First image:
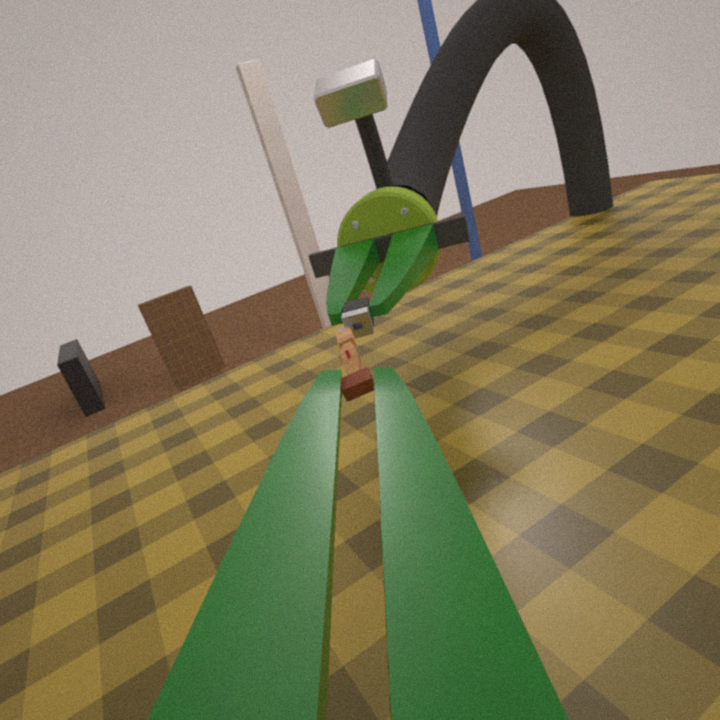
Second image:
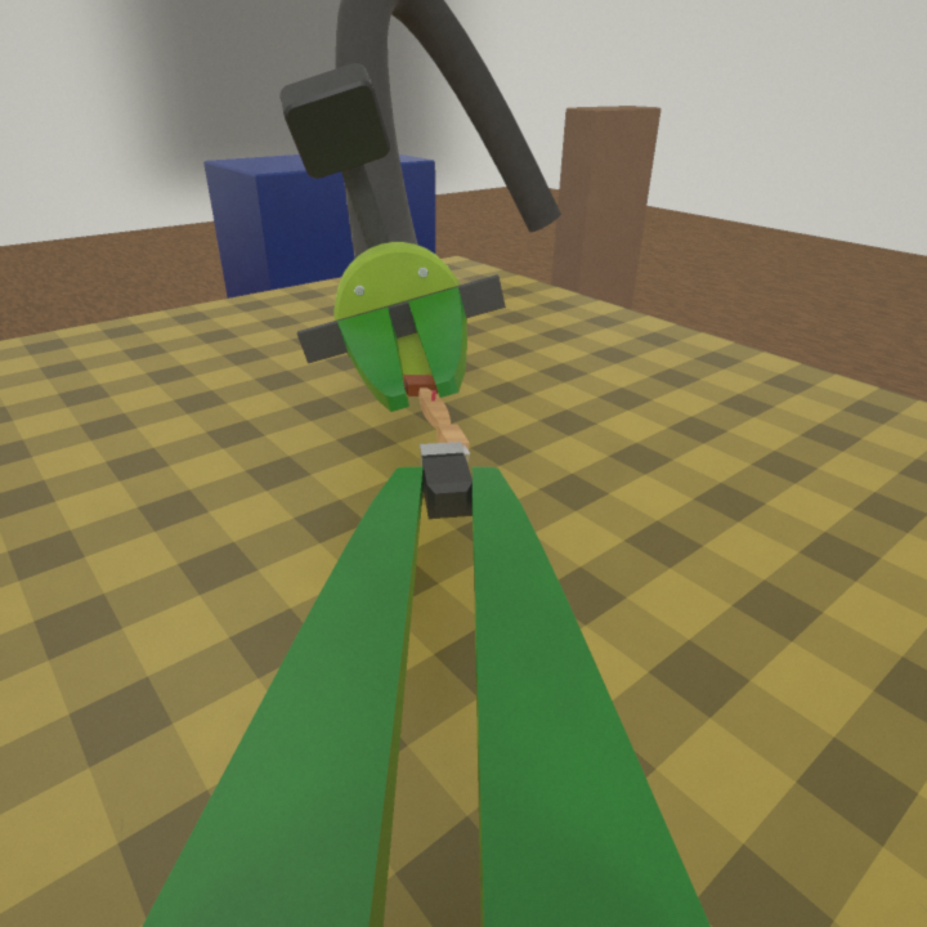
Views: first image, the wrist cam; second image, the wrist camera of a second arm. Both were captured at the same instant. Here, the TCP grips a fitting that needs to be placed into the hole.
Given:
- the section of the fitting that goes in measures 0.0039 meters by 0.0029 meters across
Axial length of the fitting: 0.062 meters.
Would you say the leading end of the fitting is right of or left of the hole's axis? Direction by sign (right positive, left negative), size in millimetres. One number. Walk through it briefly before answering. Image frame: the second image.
Leading end at (463, 458), hole at (440, 459)
Gap along the axis ≈ 0.4 mm
Pushed straight in, it lands at (463, 458)
Its miss has a component of 21.9 px right
Scale that way ≈ 3.46 px/mm
Offset = 21.9 / 3.46 = 6.3 mm
Answer: +6.3
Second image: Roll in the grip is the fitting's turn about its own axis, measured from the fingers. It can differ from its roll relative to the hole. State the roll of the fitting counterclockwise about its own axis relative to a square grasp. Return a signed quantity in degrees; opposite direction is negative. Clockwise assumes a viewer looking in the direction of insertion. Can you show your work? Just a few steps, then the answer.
Across its leading end, its midline runs from (456, 458) to (469, 457)
Square in the fingers, that would run from (456, 460) to (469, 455)
So it's rolled about 21° counterclockwise
Answer: +21
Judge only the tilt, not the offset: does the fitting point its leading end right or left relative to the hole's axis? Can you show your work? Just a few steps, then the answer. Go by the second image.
Leading end at (463, 458)
50 mm back along its center line: (424, 392)
If it were straight, that would be at (443, 391)
The difference has a component of 18.9 px left
At about 2.82 px/mm, that's 18.9 / 2.82 = 6.7 mm
Its rear end leans asin(6.7 / 50) = 8° that way, so its leading end points right
Answer: Right
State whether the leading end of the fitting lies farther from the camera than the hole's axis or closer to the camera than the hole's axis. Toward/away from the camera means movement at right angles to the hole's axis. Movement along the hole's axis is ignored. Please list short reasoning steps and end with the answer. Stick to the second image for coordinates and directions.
The second image: leading end at (463, 458), hole at (440, 459)
The first image: leading end at (343, 330), hole at (357, 326)
Let g be the gap along the axis, d the offset away from the second image's camera, and s the offset to the right in the second image
s ≈ 6.3 mm
In the second image it looks -1.0 mm out along the axis: 0.49 g - 0.87 d + 0.03 s = -1.0
In the first image it looks 2.4 mm out along the axis: 0.34 g + 0.93 d + 0.12 s = 2.4
Solving: g = 0.4 mm, d = 1.6 mm
Answer: Farther
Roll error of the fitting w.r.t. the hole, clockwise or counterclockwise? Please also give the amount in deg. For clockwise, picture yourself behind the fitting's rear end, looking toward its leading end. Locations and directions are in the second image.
Counterclockwise, 7°
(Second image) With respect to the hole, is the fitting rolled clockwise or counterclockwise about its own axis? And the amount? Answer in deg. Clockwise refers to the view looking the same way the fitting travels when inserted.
Counterclockwise, 7°
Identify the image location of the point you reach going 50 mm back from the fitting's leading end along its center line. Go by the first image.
(355, 375)
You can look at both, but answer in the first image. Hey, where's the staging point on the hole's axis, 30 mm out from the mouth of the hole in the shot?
(355, 352)
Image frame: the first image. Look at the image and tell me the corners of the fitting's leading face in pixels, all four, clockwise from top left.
(338, 329), (346, 325), (349, 331), (341, 335)
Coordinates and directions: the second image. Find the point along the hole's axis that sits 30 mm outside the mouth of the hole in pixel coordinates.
(430, 415)
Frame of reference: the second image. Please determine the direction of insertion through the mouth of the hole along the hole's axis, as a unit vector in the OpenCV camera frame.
[0.14, 0.49, -0.86]
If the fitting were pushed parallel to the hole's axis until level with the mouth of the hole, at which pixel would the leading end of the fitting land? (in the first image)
(343, 330)
